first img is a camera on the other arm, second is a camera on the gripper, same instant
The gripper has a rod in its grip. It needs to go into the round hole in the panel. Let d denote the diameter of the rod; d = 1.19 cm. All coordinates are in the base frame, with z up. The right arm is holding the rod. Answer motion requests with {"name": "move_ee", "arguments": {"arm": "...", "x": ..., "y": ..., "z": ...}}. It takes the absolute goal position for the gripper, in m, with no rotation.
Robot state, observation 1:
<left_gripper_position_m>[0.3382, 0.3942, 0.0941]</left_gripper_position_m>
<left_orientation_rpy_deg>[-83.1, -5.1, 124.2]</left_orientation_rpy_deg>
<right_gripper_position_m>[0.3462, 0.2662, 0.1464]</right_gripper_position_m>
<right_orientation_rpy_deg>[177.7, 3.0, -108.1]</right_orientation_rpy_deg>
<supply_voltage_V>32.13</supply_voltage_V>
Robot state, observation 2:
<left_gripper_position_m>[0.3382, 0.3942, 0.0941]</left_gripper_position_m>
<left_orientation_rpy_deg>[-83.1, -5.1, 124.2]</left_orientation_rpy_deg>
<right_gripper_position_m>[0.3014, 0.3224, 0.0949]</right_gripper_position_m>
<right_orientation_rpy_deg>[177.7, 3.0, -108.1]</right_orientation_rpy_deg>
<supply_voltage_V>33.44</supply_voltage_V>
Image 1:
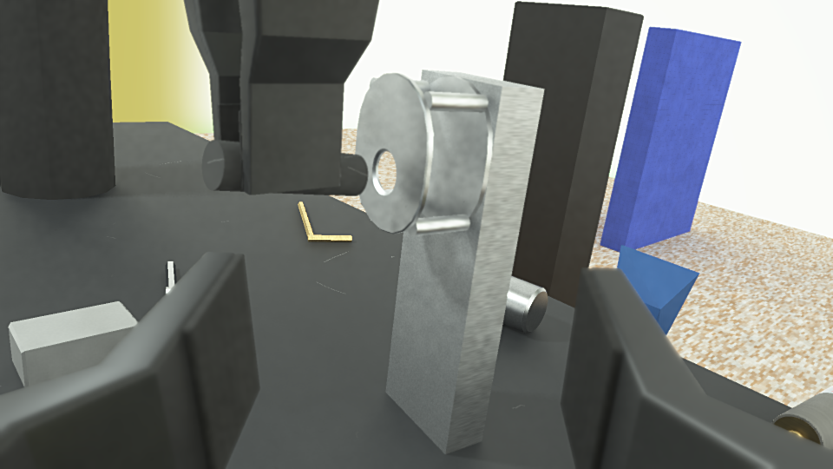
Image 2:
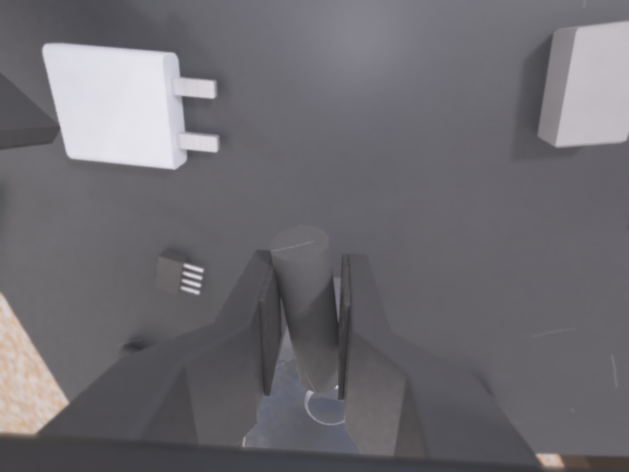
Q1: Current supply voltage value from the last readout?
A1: 33.44 V

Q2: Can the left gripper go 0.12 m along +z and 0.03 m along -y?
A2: {"name": "move_ee", "arguments": {"arm": "left", "x": 0.3382, "y": 0.3642, "z": 0.2141}}
